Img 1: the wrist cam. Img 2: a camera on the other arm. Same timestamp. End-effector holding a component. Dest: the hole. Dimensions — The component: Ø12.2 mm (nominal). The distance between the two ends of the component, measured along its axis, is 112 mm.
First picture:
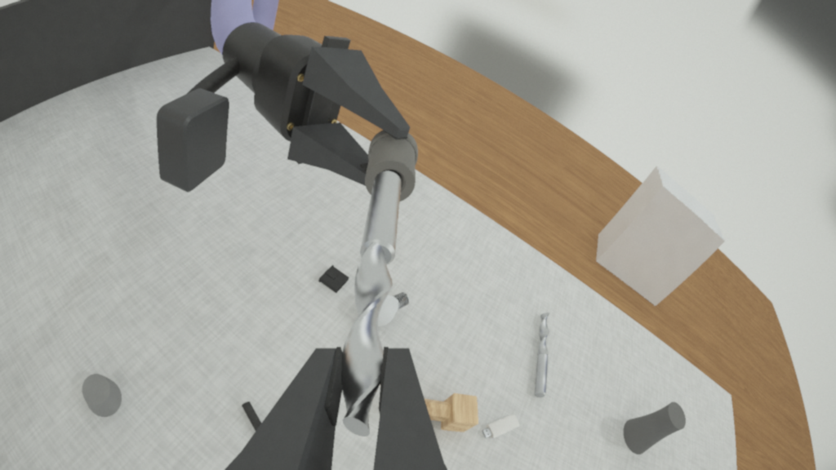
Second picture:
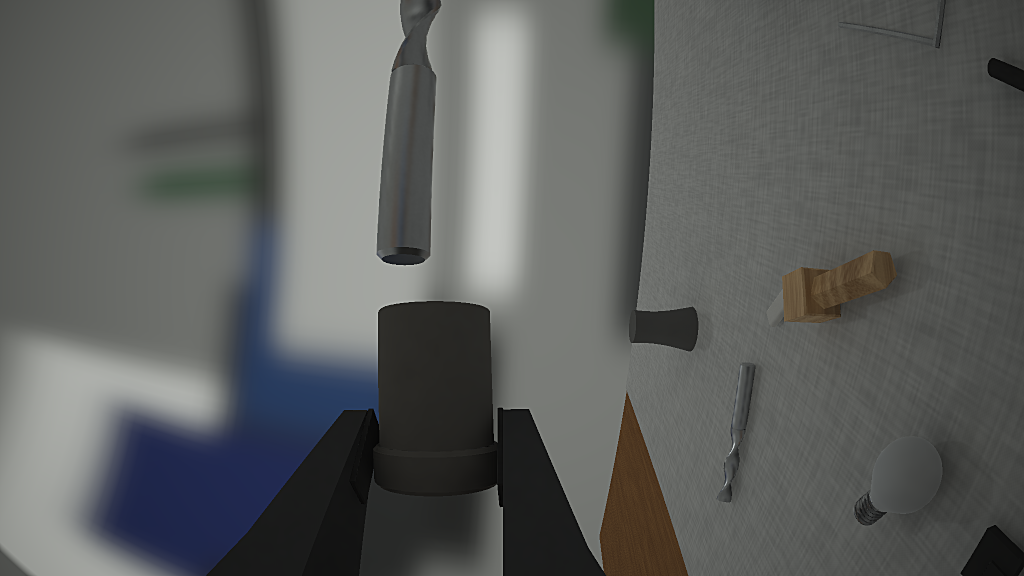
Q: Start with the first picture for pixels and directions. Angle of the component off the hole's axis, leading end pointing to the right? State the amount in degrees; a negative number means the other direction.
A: 1

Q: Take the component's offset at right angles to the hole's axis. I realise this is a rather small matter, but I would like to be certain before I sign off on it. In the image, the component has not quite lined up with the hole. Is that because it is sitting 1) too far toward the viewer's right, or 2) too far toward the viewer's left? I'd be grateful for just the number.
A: 2

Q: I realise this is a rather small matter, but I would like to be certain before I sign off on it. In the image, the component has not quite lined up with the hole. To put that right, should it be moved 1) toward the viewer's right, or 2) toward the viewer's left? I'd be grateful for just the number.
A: 1

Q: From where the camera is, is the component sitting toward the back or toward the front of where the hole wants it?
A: front

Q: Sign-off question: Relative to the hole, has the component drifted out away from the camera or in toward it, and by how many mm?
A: In toward the camera, 6.9 mm
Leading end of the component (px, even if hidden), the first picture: (387, 181)
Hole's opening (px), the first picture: (389, 182)
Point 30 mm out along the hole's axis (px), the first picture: (386, 218)
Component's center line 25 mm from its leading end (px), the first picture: (383, 213)
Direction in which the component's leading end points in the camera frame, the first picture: [0.01, -0.61, 0.79]
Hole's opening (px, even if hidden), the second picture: (434, 310)
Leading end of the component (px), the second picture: (403, 259)
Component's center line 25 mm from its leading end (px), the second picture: (407, 158)
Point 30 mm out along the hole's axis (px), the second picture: (435, 185)
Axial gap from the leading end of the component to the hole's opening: 11.2 mm
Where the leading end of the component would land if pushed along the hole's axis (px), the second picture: (402, 310)
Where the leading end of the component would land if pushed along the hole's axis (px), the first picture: (389, 169)

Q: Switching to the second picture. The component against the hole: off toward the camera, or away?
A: toward the camera

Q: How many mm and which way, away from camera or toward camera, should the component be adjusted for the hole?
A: 1.1 mm away from the camera.
